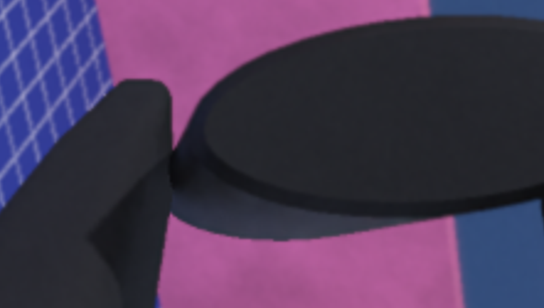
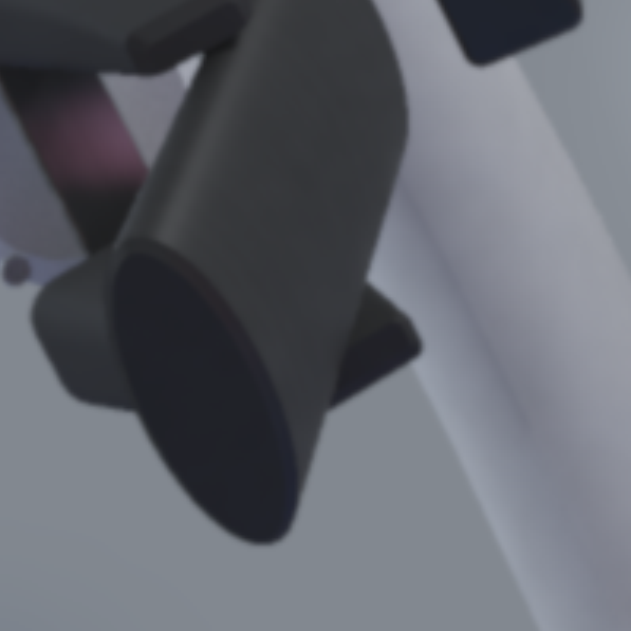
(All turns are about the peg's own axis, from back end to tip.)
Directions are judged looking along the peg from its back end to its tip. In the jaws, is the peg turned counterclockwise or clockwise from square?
Counterclockwise

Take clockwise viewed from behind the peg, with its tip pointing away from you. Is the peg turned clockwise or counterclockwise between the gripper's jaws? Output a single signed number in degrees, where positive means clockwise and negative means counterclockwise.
-6.6

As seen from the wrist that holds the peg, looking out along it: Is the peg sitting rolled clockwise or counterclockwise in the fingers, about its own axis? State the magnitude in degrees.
Counterclockwise, 6.6 degrees
